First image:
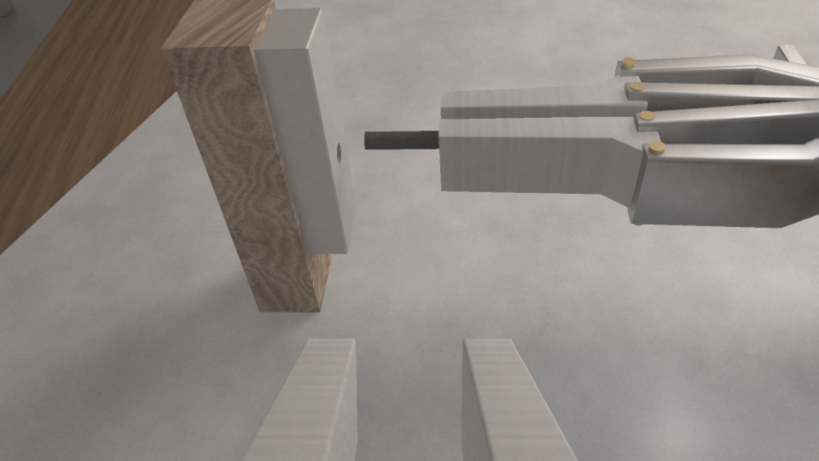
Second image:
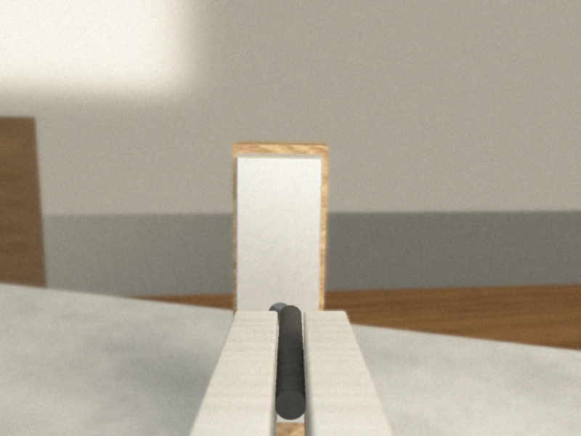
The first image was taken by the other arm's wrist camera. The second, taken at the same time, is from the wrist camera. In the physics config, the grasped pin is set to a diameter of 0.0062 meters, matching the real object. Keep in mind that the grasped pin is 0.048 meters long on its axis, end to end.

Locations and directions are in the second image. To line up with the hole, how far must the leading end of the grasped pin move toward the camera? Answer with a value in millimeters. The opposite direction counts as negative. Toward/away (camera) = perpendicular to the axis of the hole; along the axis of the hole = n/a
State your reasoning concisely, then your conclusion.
The second image: tip at (290, 315), hole at (280, 313)
The first image: tip at (365, 140), hole at (339, 153)
Let g be the gap along the axis, d the offset away from the second image's camera, and s the offset to the right in the second image
s ≈ 3.0 mm
In the second image it looks 0.3 mm out along the axis: 0.35 g + 0.94 d - 0.02 s = 0.3
In the first image it looks 9.1 mm out along the axis: 0.98 g + 0.12 d + 0.16 s = 9.1
Solving: g = 9.2 mm, d = -3.0 mm
=> -3.0
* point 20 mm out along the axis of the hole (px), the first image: (397, 153)
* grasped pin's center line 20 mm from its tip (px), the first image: (423, 140)
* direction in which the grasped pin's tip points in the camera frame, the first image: [-1.00, 0.00, 0.10]
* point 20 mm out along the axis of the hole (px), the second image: (278, 341)
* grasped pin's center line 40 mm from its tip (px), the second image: (290, 384)
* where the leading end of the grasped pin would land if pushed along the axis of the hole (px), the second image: (290, 304)
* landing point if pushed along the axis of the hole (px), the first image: (339, 141)
